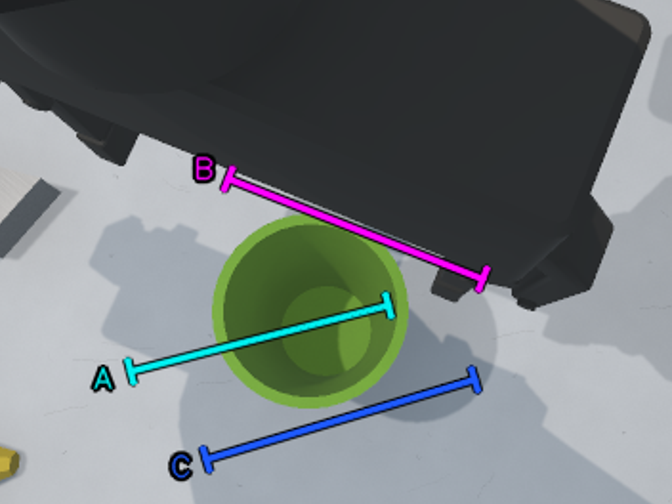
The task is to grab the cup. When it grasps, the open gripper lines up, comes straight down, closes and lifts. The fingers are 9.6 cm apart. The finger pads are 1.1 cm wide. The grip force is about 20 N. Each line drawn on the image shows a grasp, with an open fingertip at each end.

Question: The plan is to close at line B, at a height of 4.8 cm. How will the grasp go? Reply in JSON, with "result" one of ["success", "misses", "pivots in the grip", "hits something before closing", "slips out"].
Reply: {"result": "slips out"}
